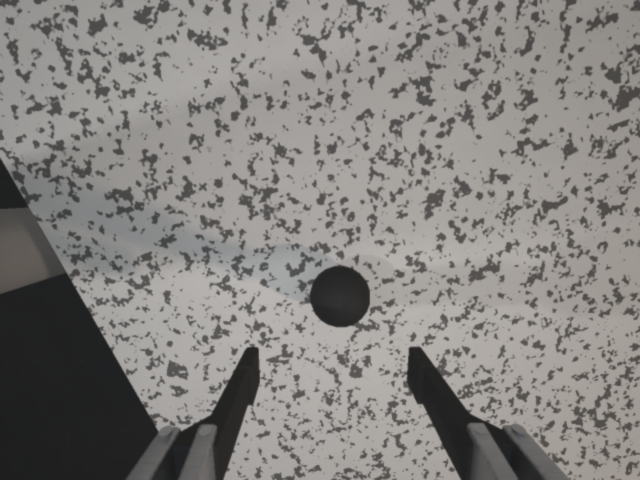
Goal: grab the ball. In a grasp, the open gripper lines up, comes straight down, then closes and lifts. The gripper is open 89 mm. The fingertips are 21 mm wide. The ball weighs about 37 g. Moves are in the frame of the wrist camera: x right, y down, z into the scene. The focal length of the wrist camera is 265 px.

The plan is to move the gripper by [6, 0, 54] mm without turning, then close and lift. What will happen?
It slips out as the fingers close.

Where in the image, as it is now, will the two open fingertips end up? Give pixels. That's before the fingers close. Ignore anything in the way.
[282, 333] and [392, 332]

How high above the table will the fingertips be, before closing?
33 mm

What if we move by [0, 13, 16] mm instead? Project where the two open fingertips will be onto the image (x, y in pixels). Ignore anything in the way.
[265, 373] and [399, 372]

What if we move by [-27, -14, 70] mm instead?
[246, 310] and [349, 310]
